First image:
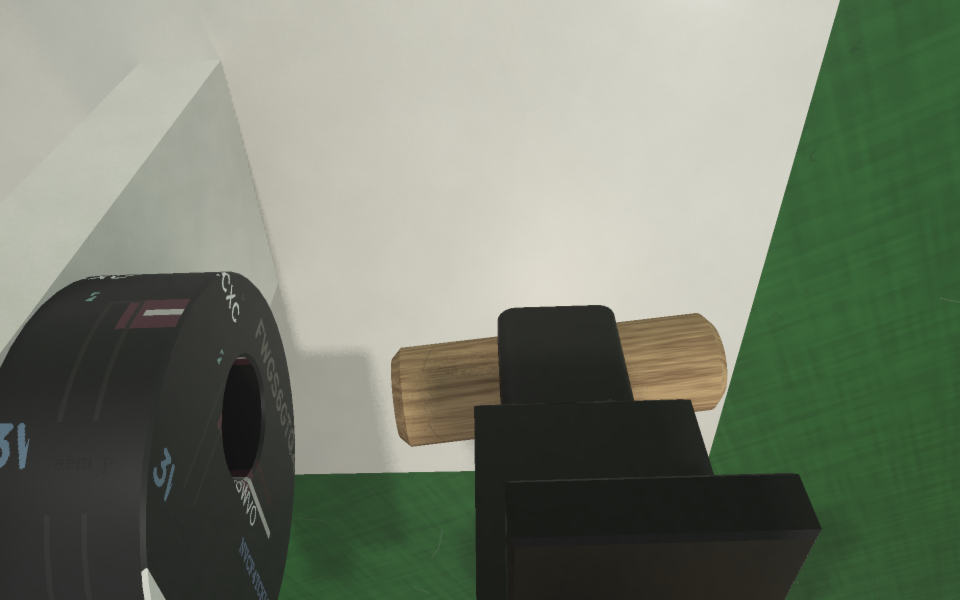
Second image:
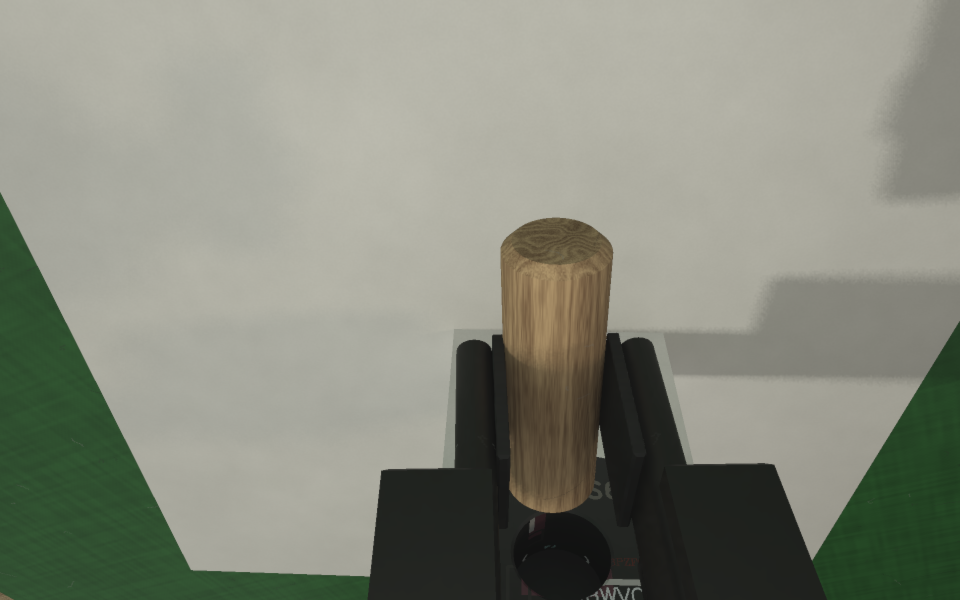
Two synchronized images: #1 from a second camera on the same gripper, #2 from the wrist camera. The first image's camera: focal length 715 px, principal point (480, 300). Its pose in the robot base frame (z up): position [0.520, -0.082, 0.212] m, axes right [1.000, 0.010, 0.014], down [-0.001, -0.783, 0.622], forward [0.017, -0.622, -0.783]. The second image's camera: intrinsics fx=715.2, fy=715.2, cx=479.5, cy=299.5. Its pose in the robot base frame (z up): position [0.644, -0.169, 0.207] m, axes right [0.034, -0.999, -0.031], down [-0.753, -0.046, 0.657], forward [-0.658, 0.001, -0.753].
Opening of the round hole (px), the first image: (245, 417)
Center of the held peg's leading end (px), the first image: (396, 398)
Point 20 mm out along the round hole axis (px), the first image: (342, 414)
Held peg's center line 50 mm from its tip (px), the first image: (641, 368)
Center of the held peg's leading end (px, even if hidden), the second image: (550, 482)
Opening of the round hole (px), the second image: (562, 553)
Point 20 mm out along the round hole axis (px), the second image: (568, 509)
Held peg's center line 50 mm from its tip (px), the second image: (554, 306)
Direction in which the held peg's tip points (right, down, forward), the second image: [0.04, 0.81, 0.59]
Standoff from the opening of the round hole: 31.7 mm
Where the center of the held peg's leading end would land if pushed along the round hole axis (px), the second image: (542, 554)
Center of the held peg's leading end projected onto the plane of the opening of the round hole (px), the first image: (239, 402)
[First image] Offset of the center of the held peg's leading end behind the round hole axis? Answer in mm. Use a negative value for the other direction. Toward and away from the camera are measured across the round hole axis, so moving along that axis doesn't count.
-4.0
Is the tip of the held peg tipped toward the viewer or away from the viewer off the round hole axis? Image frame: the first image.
Toward
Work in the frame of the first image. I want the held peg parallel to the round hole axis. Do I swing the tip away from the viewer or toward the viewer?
Away
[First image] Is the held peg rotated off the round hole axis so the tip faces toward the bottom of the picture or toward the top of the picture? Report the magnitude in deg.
Down, 5°
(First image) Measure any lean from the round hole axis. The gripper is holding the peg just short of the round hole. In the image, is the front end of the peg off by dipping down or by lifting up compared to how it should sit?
down
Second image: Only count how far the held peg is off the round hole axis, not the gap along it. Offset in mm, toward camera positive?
1.3 mm
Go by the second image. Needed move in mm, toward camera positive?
-1.3 mm
